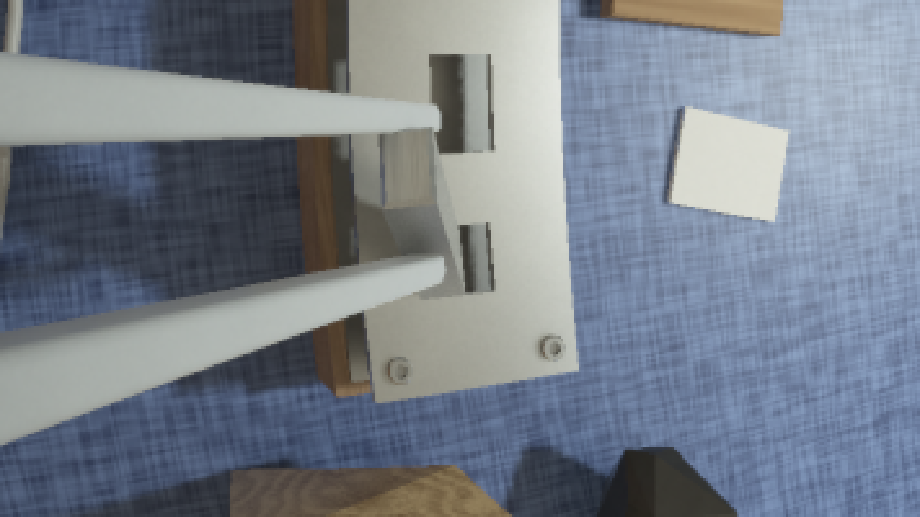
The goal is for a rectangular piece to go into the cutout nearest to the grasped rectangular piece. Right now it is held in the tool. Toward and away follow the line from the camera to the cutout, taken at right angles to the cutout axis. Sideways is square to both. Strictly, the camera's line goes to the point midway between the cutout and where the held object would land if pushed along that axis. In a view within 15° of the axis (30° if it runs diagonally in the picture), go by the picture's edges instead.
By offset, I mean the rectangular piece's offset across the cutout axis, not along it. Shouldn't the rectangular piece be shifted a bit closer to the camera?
No
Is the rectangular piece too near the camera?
Yes
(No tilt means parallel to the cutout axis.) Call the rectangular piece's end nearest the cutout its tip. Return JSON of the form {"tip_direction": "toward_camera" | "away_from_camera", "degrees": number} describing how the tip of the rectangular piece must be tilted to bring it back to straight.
{"tip_direction": "toward_camera", "degrees": 31}
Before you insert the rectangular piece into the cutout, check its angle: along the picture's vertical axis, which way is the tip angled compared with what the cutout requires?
Down
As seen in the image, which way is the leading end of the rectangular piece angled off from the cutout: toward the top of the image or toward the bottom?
bottom
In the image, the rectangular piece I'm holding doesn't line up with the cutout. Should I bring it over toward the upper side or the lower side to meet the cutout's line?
upper
